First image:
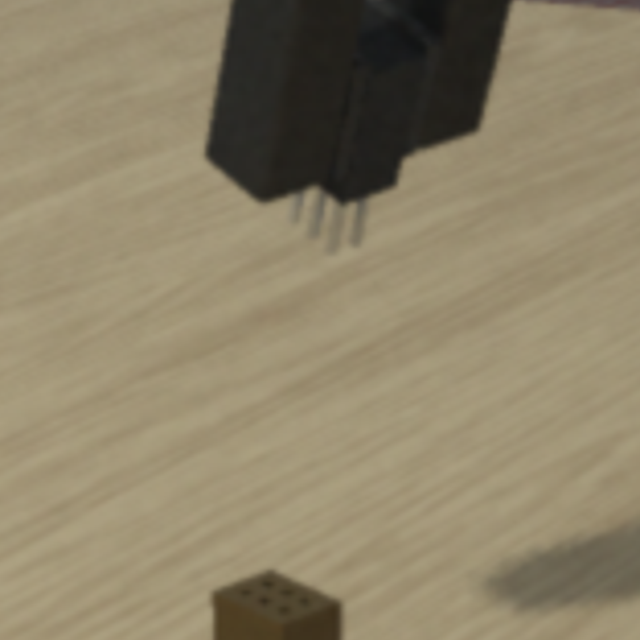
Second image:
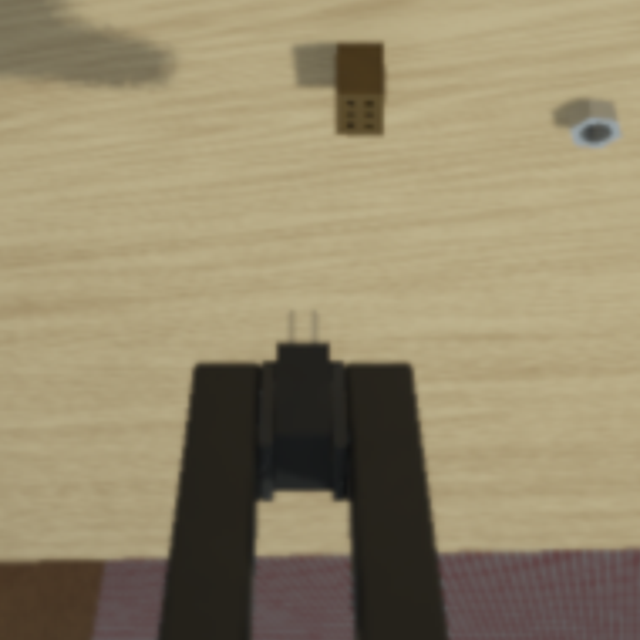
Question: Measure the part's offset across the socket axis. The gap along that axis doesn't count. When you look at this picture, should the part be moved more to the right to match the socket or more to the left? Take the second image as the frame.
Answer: right
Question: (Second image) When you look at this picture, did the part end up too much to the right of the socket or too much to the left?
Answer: left
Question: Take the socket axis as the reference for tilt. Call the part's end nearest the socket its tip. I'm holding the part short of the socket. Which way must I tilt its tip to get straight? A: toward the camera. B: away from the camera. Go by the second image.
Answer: A
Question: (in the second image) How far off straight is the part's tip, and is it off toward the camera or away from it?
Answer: 21°, away from the camera
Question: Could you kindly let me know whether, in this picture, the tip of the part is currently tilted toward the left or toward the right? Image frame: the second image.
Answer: The tip is tilted toward the left.
